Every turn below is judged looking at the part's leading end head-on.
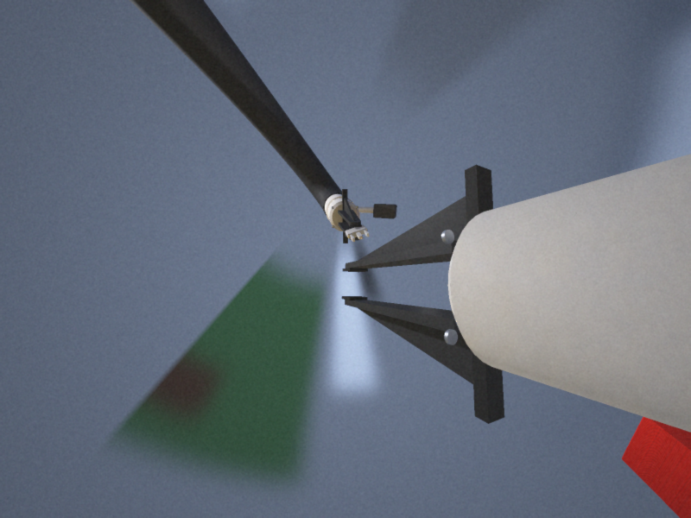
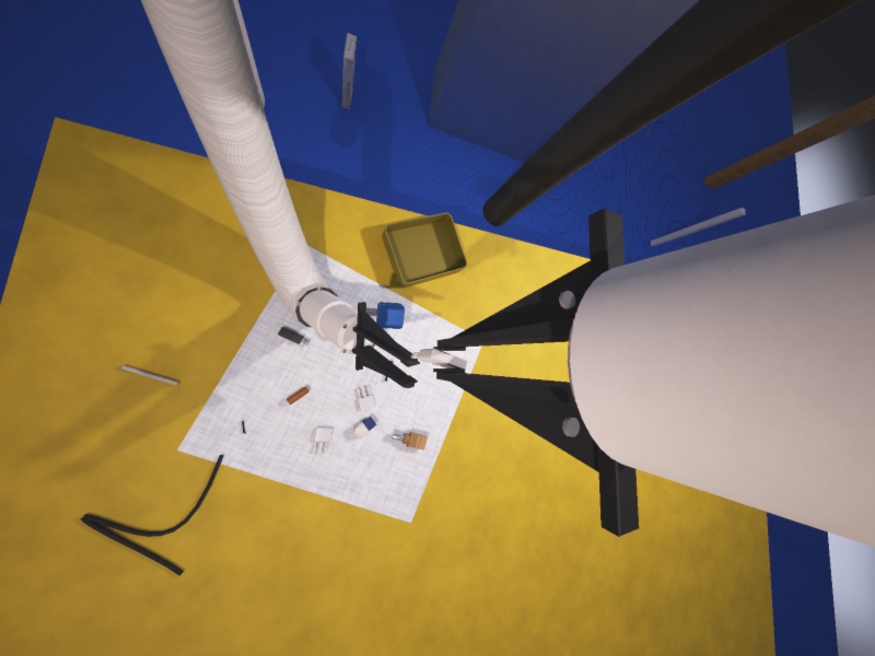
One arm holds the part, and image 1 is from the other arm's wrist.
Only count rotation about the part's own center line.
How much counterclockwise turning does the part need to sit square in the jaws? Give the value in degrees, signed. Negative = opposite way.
-17

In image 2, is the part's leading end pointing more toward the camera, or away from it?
away

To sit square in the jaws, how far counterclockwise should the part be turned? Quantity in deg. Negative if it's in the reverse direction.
-17
